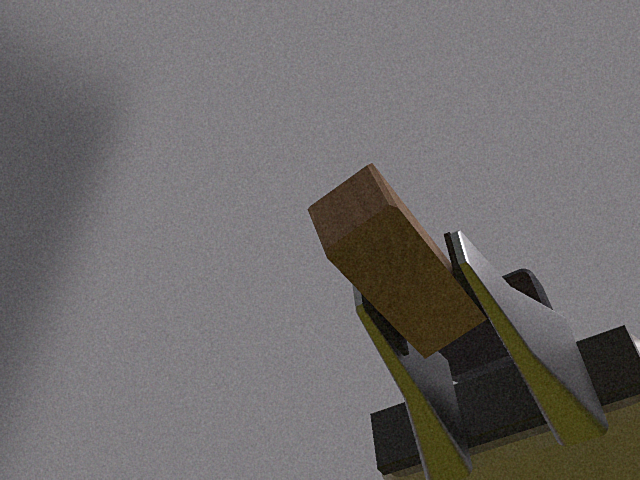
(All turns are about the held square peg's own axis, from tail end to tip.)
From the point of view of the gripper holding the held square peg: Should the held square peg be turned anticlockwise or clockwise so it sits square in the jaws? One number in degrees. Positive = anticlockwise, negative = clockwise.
+12
